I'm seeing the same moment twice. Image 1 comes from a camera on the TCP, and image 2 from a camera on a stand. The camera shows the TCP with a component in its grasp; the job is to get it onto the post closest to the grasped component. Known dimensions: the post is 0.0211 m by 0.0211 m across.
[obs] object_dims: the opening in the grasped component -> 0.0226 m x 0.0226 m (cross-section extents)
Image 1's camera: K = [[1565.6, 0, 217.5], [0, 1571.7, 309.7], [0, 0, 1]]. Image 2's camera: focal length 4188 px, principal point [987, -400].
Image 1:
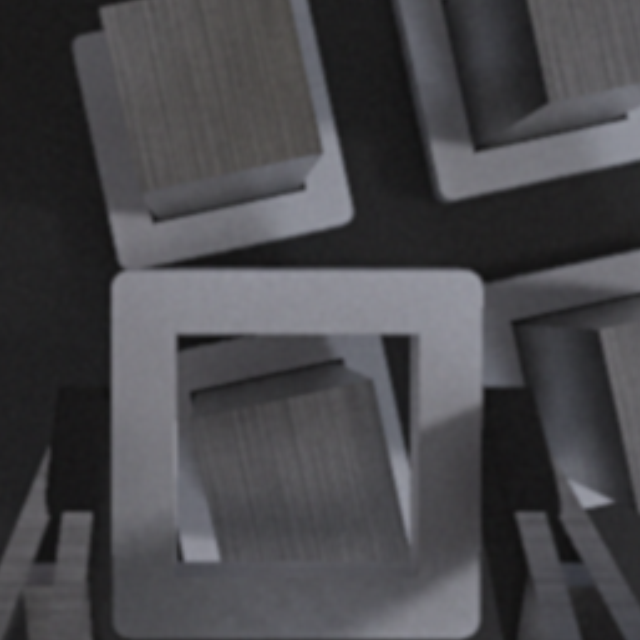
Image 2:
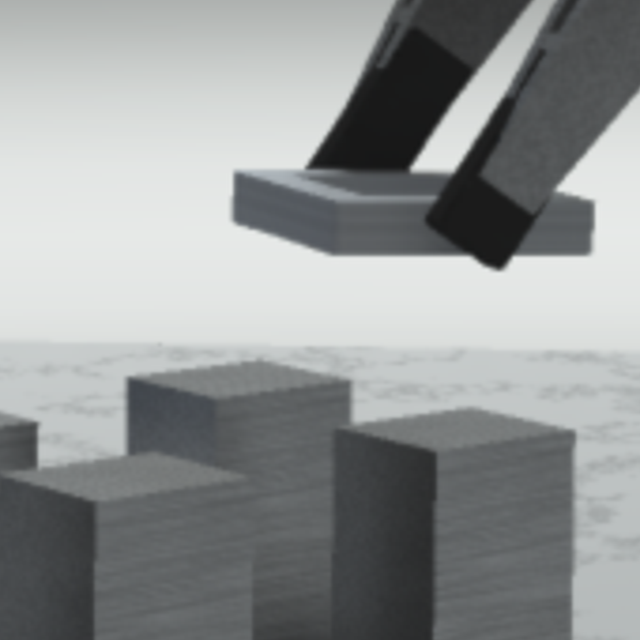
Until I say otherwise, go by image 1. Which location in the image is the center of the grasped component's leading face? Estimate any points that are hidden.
[293, 445]
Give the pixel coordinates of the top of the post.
[301, 492]
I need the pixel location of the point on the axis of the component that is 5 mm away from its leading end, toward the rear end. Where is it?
[295, 453]
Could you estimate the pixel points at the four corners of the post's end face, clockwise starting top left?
[189, 420], [373, 379], [413, 564], [229, 604]
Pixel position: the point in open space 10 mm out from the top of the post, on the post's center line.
[306, 503]
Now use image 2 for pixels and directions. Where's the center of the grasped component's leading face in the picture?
[409, 238]
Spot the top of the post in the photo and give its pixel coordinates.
[454, 428]
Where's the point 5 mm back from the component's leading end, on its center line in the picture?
[412, 197]
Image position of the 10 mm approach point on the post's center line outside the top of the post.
[455, 347]
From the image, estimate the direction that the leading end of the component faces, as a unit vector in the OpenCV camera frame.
[-0.06, 1.00, -0.05]
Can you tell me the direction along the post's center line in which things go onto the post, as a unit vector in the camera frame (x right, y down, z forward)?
[-0.01, 1.00, -0.02]
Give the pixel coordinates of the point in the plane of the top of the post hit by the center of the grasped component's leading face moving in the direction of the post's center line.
[406, 436]
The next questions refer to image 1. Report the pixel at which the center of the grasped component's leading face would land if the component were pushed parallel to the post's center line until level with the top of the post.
[282, 426]
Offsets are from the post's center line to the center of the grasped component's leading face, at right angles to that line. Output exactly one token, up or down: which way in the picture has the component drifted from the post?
up
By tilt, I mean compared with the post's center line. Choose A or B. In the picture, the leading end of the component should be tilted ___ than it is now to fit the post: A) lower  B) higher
A
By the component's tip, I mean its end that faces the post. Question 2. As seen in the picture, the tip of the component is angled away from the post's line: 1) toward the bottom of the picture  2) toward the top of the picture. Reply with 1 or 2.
2
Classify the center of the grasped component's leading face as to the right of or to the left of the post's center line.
left
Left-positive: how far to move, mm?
-2.1 mm
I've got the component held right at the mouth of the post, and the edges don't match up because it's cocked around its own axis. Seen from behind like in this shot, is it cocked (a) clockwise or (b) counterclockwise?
a
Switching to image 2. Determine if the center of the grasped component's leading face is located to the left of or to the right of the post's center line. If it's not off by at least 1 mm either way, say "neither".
left
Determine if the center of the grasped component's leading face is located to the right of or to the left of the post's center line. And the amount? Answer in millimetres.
left, 5.8 mm
